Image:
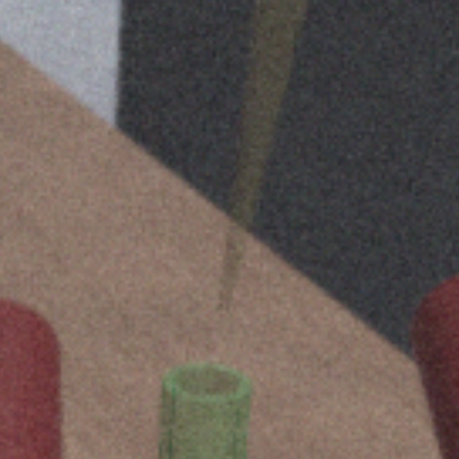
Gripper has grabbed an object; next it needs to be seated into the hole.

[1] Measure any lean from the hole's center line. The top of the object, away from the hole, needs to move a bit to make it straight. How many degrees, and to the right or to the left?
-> 6° to the left
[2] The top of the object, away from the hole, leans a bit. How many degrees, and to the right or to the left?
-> 6° to the right
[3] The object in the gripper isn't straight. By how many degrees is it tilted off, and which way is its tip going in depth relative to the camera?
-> 3°, tip toward the camera
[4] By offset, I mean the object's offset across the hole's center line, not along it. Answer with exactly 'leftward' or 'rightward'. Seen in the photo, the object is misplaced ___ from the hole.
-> rightward
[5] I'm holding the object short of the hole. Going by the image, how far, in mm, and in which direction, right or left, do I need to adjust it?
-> 1.5 mm, left
